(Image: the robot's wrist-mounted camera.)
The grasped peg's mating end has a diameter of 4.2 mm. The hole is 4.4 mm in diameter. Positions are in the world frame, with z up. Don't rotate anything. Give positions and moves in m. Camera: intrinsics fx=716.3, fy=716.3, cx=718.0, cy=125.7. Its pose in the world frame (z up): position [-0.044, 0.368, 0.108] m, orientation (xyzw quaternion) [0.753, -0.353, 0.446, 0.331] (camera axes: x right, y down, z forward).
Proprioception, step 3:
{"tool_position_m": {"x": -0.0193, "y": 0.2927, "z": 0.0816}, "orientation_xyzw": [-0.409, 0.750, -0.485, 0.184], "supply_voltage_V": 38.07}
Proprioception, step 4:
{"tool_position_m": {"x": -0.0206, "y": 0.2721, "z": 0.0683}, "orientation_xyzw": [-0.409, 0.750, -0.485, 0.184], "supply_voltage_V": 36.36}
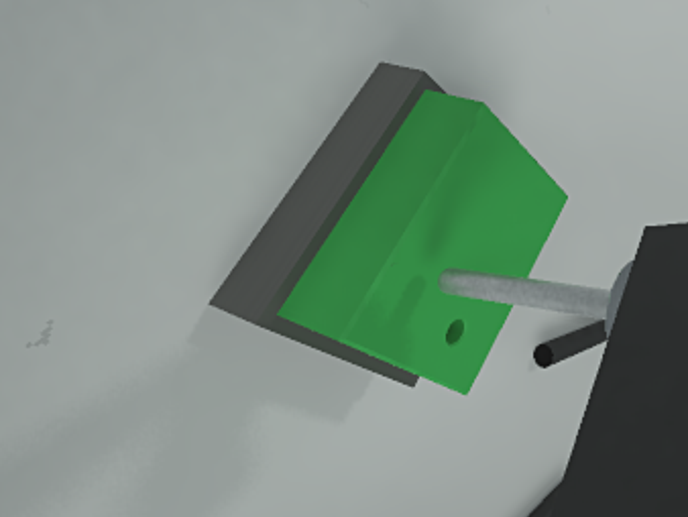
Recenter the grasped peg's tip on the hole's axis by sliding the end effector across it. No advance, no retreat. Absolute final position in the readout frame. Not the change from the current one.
{"x": -0.0259, "y": 0.2569, "z": 0.0683}

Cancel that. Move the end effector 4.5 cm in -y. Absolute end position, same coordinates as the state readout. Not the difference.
{"x": -0.0206, "y": 0.2271, "z": 0.0683}

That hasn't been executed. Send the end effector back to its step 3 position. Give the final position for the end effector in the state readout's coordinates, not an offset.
{"x": -0.0193, "y": 0.2927, "z": 0.0816}
